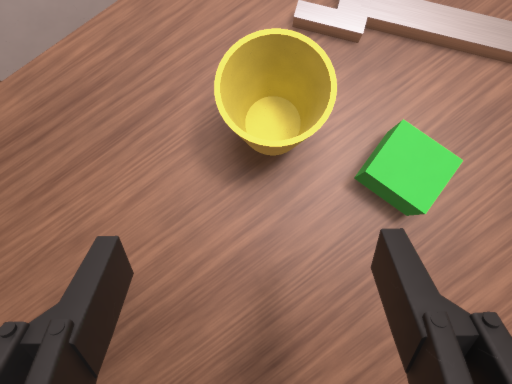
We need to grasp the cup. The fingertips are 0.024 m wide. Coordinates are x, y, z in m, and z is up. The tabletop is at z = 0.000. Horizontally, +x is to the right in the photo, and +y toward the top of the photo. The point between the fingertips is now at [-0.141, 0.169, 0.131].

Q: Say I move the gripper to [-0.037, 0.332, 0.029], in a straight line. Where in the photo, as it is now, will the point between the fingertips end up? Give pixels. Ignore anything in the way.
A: [396, 20]

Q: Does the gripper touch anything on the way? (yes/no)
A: yes
